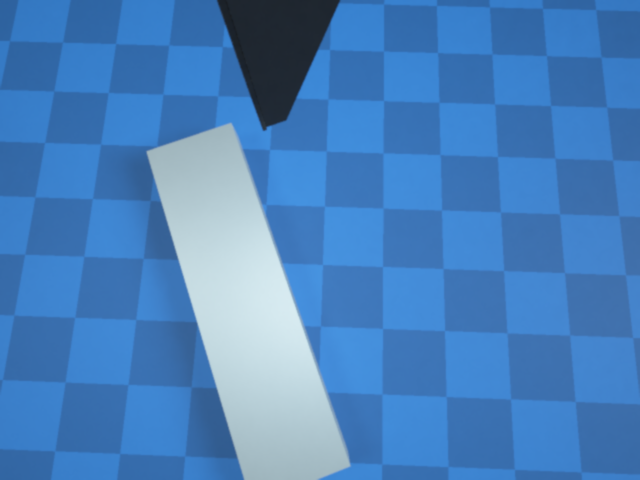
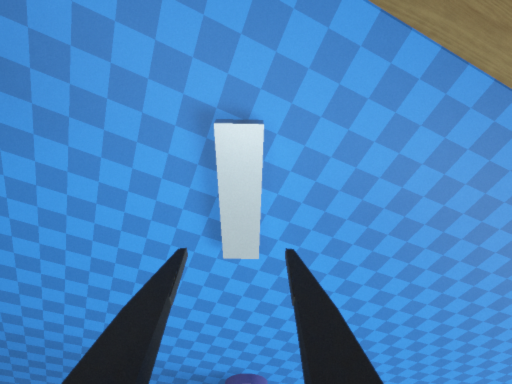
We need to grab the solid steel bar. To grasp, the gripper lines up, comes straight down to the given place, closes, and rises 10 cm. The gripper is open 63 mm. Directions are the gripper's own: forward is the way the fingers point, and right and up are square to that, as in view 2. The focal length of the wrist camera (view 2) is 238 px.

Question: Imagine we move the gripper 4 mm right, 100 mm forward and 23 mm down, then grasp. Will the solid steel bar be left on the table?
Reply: No.

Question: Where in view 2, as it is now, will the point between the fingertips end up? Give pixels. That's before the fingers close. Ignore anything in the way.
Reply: (246, 197)

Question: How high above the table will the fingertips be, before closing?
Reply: 9 mm

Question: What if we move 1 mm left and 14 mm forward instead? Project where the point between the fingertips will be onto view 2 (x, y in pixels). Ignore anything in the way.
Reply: (236, 236)

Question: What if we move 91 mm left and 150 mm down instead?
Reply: (146, 363)

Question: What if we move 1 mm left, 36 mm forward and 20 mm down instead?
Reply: (238, 237)

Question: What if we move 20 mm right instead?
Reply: (267, 251)
